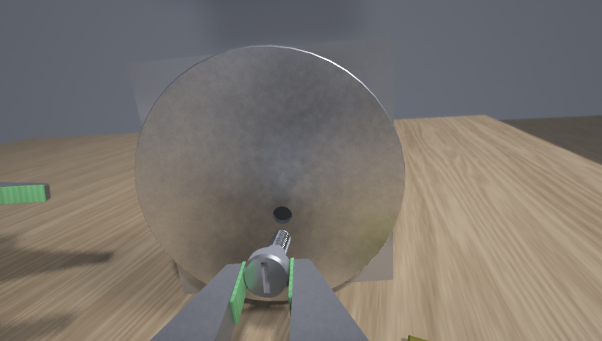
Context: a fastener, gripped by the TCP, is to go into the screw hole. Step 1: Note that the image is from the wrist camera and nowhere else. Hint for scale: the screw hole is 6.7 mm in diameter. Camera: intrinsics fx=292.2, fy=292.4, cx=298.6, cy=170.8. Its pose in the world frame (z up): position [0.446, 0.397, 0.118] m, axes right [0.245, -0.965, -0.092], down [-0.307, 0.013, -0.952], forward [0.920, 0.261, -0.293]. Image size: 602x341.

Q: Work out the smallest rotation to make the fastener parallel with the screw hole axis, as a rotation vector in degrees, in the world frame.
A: [2, -8, 4]
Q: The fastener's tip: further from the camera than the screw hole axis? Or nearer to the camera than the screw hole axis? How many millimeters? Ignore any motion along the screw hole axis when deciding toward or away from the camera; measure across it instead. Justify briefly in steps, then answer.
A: Tip at [281, 238], screw hole at [282, 215]
Gap along the axis ≈ 9.9 mm
Pushed straight in, it lands at [283, 223]
Its miss has a component of 8.3 px further from the camera
Scale that way ≈ 2.59 px/mm
Offset = 8.3 / 2.59 = 3.2 mm
Answer: Further, 3.2 mm
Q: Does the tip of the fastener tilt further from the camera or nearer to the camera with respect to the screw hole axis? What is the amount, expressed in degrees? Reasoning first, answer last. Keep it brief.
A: Tip at [281, 238]
20 mm back along its center line: [269, 268]
If it were straight, that would be at [276, 278]
The difference has a component of 8.8 px nearer to the camera
At about 3.37 px/mm, that's 8.8 / 3.37 = 2.6 mm
Its back end leans asin(2.6 / 20) = 7° that way, so its tip points further from the camera
Answer: Further, 7 degrees
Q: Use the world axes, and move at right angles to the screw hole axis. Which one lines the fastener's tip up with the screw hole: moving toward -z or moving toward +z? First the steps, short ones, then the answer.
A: Move to the right ≈ -0.9 mm, along [0.23, -0.95, -0.23]
Move further from the camera ≈ -3.2 mm, along [-0.05, 0.22, -0.97]
z: -0.9 × -0.23 + -3.2 × -0.97 = 3.3 mm
Answer: +z
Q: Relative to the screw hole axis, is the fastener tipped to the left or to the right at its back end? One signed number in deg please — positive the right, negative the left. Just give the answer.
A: -6
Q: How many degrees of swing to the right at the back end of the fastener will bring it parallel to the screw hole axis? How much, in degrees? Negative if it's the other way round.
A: 6
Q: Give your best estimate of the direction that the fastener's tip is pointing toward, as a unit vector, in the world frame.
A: [0.98, 0.16, -0.15]
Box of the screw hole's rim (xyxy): [272, 206, 291, 223]
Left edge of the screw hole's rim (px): [272, 213]
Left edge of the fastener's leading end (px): [272, 236]
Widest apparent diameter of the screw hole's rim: 19 px
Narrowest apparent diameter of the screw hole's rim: 17 px
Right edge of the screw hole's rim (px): [291, 216]
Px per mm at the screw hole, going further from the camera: 2.6
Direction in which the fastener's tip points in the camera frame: [0.10, -0.15, 0.98]
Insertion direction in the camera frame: [0.01, -0.30, 0.96]
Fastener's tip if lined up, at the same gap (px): [280, 228]
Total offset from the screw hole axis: 3.3 mm
